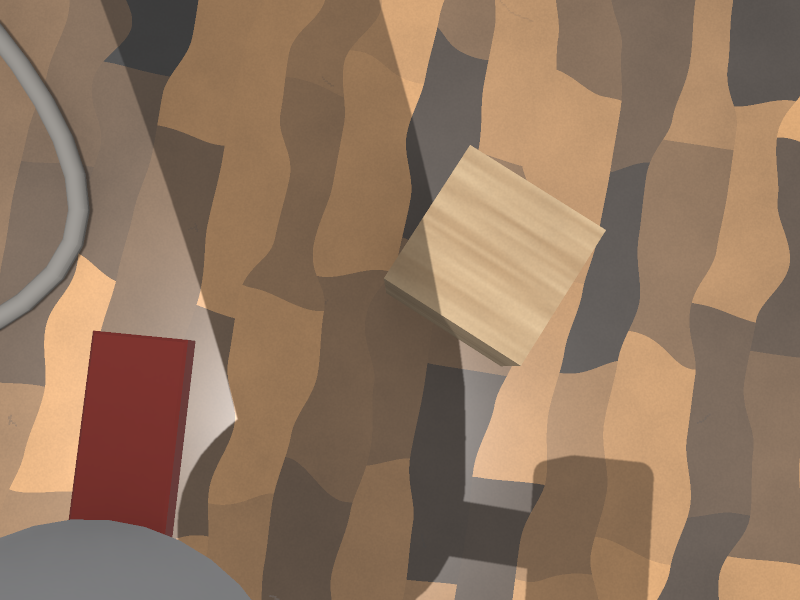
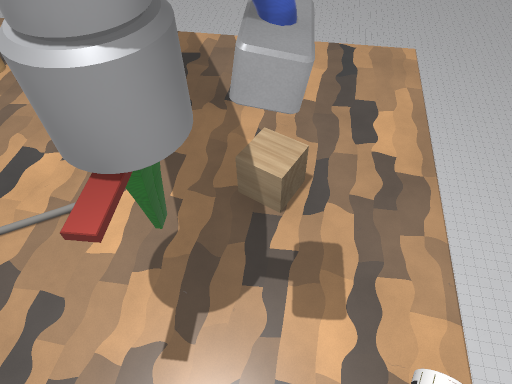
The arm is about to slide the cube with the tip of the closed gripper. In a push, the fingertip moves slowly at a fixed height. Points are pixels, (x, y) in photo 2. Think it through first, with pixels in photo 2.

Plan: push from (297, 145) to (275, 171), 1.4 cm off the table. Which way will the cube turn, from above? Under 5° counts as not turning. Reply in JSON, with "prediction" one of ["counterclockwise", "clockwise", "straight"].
Center of mass: (272, 169)
Looking along the push, its line passes 0.1 cm right of the center of mass.
That leaves almost no lever to turn it.
Answer: {"prediction": "straight"}
